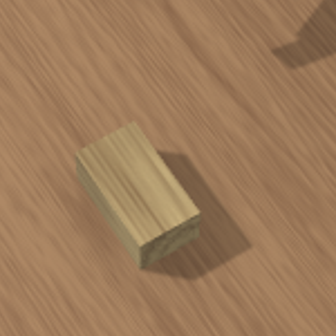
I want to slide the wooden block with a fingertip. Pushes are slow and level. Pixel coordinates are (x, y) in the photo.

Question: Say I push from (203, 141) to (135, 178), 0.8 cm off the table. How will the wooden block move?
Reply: It slides, and turns counterclockwise by about 35° (seen from above).
